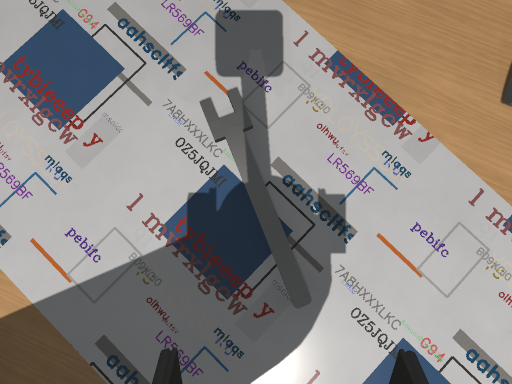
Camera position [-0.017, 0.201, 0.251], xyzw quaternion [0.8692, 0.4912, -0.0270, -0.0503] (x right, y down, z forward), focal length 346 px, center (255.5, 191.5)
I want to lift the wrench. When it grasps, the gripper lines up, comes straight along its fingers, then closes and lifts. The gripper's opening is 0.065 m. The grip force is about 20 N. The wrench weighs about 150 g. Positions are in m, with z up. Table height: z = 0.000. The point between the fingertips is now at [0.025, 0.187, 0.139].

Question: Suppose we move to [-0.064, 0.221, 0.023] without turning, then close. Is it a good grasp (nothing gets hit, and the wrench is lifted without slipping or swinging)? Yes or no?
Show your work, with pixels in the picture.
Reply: Open fingertips: [196, 154] and [293, 155]
Their height above the table: 0.023 m
Way in: clear.
Between the pads: nothing. They close 0.011 m short of it.
Answer: No
